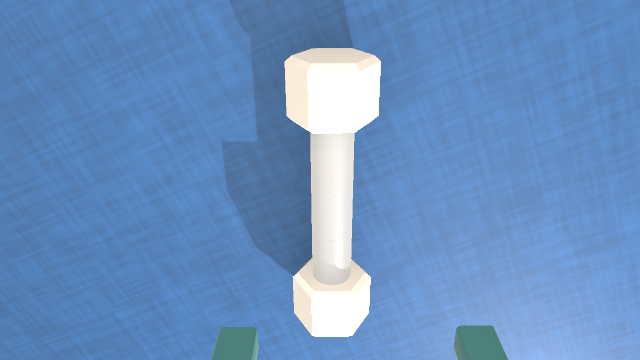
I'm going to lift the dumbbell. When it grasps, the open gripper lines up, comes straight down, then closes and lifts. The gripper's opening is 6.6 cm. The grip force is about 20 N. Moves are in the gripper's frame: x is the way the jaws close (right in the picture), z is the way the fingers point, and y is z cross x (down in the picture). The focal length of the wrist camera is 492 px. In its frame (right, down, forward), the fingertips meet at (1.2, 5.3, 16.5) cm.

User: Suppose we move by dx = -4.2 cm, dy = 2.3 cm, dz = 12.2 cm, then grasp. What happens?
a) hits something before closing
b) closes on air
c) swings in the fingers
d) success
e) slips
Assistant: a

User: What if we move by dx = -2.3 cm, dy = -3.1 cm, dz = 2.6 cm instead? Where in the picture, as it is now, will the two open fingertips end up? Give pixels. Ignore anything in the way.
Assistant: (195, 219) and (381, 218)

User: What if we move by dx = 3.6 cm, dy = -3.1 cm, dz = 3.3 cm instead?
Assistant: (359, 207) and (539, 206)

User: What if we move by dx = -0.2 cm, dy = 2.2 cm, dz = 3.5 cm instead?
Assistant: (267, 316) and (424, 315)
